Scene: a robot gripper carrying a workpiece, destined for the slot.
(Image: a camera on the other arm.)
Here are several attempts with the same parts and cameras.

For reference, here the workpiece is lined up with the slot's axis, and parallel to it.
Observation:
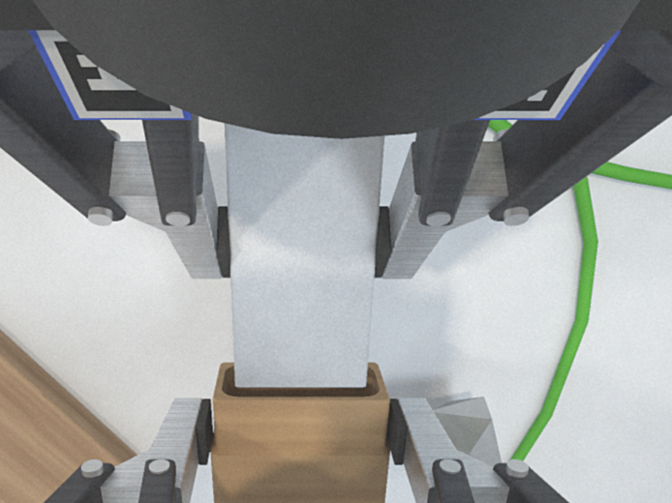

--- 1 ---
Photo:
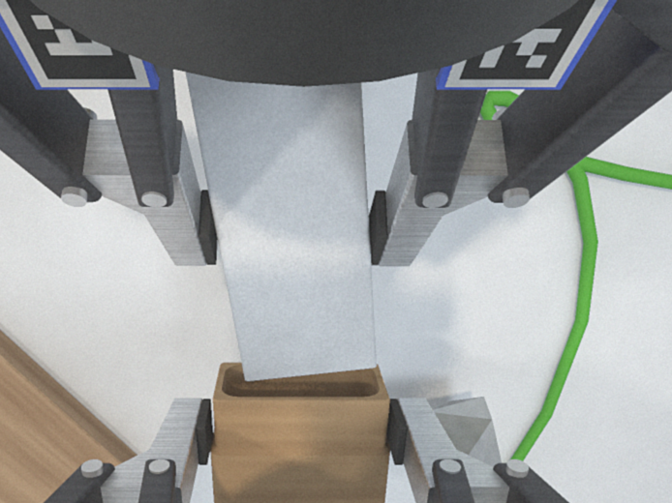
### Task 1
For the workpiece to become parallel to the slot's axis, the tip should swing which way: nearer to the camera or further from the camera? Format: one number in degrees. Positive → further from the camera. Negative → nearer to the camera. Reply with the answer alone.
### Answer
-4
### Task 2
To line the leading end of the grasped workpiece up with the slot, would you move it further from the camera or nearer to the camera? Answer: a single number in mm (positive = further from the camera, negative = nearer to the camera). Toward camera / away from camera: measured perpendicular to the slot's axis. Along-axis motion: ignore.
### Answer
-0.2
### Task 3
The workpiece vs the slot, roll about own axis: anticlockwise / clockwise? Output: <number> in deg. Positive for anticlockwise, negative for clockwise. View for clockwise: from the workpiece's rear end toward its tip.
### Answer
-1
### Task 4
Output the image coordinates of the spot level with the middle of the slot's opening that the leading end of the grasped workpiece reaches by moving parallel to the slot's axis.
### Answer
(309,379)

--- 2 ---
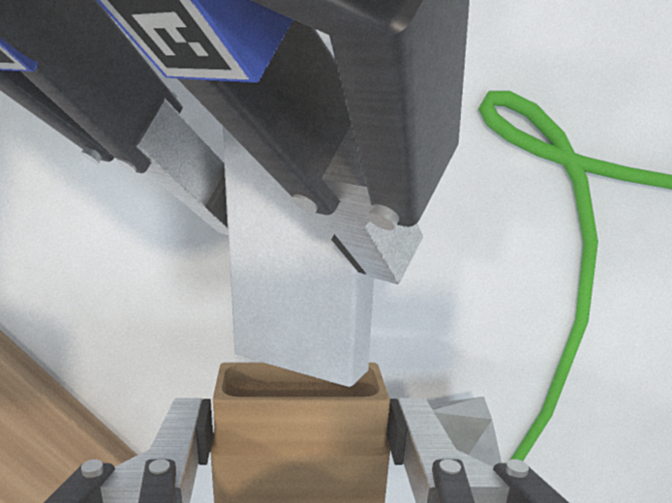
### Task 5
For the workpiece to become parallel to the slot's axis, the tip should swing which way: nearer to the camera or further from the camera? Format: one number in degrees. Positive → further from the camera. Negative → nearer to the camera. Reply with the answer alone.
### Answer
0
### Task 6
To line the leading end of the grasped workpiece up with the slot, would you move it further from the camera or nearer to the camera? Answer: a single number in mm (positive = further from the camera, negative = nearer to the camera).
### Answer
4.8
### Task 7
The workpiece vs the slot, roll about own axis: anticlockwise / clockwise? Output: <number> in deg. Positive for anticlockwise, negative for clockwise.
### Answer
-32
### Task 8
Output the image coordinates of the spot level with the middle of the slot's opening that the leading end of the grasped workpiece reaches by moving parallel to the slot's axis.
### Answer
(298,388)

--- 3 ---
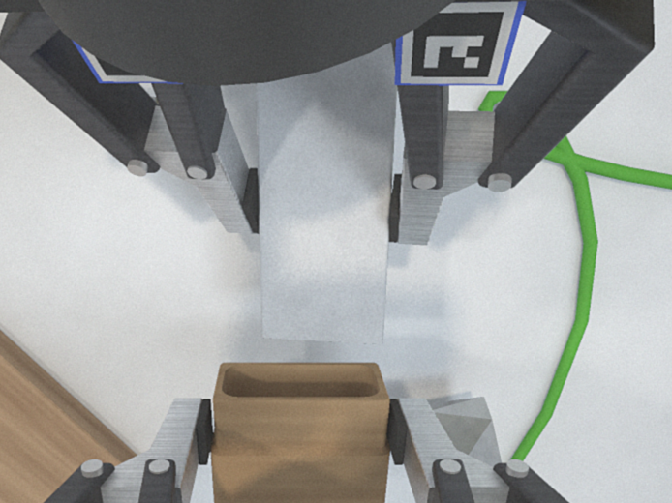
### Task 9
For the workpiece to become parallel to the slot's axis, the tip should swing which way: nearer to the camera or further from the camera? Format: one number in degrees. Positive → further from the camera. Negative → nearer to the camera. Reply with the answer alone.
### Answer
6
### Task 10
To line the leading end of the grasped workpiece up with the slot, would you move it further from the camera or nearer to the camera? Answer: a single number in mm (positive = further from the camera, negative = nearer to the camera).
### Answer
-15.7
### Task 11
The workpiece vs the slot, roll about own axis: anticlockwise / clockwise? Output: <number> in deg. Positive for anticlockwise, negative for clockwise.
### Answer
-11
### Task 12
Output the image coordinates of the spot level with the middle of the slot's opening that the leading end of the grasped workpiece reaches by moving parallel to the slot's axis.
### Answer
(322,355)

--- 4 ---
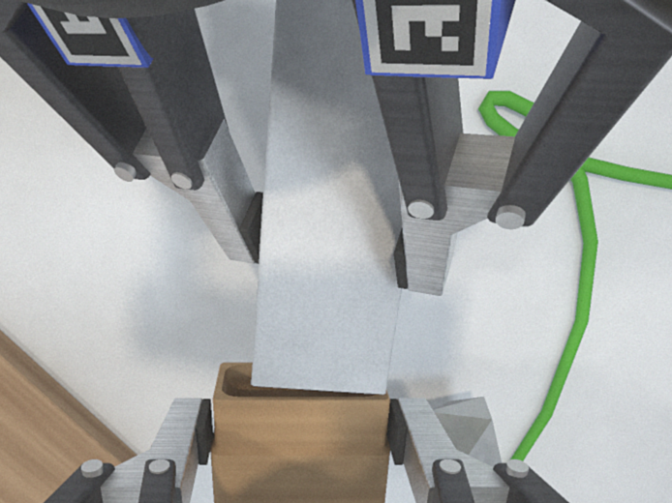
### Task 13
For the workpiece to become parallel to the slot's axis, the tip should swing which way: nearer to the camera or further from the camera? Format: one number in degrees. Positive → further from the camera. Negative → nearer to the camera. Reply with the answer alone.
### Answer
6
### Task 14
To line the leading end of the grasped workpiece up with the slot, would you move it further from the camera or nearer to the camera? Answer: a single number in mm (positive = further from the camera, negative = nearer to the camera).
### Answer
4.3
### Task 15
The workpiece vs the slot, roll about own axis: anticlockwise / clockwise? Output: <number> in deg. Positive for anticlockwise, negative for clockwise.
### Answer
1
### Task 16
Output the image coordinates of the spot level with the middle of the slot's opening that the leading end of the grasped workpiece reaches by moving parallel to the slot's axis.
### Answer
(317,388)
